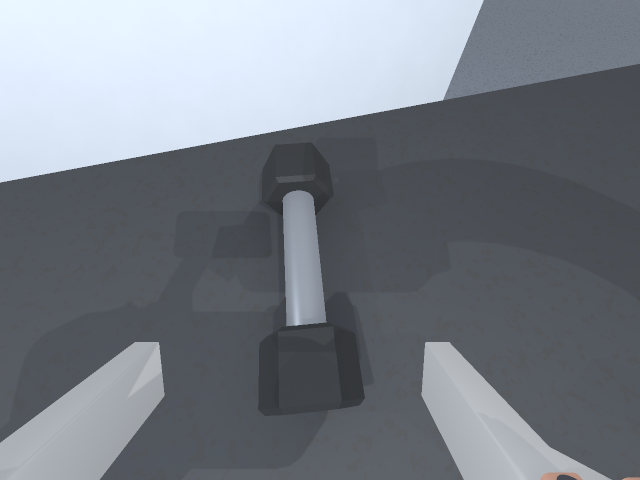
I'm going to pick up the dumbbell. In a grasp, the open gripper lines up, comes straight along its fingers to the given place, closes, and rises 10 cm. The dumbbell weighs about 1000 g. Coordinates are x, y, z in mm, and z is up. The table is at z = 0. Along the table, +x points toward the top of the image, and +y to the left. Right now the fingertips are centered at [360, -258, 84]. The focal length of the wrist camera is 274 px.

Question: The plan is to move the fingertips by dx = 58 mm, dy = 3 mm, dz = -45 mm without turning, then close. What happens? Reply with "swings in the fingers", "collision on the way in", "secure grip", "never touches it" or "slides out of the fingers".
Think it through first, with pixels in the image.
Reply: Open fingertips: [221, 271] and [376, 271]
Their height above the table: 39 mm
Way in: clear.
The fingers overlap it by 5 mm from their tips.
They meet a corner or a slope.
That's too steep for friction to hold.
Answer: slides out of the fingers
